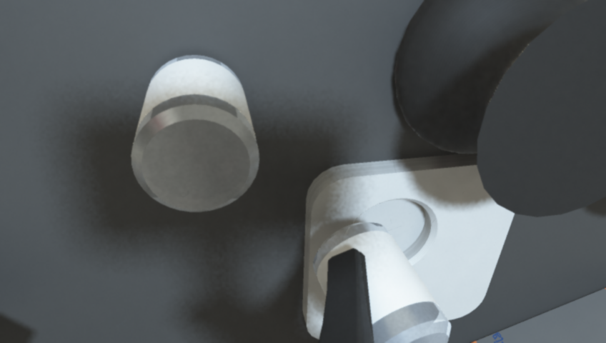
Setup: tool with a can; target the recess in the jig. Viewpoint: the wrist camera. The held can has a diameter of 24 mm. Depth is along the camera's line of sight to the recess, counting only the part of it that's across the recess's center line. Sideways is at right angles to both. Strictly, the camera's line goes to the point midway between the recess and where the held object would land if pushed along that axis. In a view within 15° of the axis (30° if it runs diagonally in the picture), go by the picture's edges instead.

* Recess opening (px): (390, 240)
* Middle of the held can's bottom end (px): (348, 246)
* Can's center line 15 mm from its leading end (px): (373, 289)
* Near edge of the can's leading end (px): (339, 229)
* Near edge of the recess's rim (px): (375, 209)
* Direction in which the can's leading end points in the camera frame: [-0.36, -0.64, 0.68]
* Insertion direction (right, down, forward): [-0.21, -0.52, 0.83]
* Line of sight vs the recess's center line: 47 degrees
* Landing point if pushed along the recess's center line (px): (338, 223)
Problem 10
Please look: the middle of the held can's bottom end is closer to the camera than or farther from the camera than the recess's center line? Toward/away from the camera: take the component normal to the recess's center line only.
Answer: Closer
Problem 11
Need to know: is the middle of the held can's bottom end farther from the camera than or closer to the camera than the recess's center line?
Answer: Closer
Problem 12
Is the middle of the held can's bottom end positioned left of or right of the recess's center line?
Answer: Left
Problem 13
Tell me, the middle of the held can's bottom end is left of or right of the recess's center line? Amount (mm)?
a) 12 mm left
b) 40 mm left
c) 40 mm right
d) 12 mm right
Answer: a
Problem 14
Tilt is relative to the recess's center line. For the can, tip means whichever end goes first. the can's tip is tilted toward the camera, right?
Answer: yes
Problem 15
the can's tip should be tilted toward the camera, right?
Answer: no
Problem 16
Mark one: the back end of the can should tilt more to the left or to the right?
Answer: left
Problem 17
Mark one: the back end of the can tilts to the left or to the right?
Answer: right
